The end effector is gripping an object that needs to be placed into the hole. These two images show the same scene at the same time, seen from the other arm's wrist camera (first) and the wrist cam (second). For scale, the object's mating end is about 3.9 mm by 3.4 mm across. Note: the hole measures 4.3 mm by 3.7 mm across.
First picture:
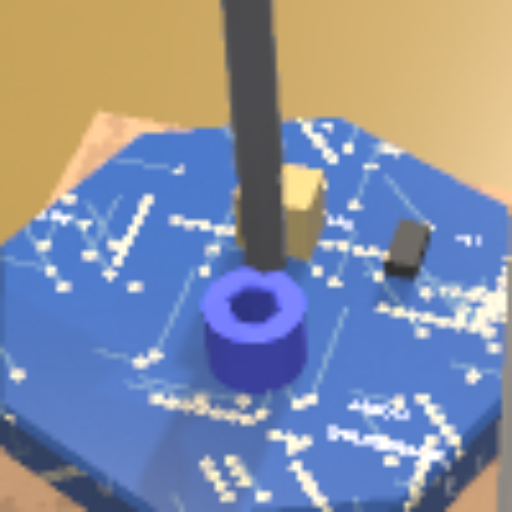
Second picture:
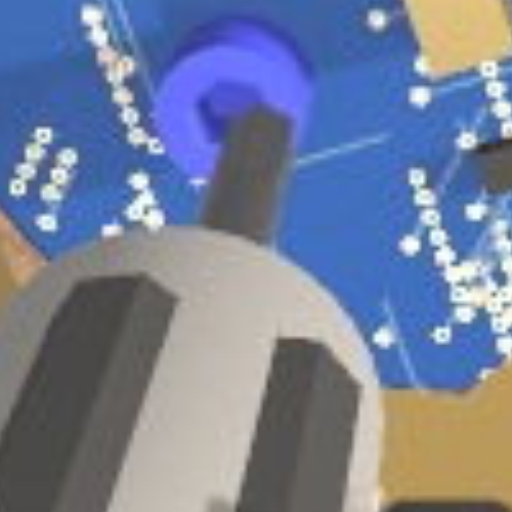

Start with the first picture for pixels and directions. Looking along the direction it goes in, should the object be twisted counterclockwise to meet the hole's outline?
Yes.
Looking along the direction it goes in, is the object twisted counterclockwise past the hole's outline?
No.
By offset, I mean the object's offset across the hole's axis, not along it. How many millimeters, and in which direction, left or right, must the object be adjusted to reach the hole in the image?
1 mm, left
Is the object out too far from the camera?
Yes
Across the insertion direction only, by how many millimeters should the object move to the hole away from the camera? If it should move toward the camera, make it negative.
-2 mm
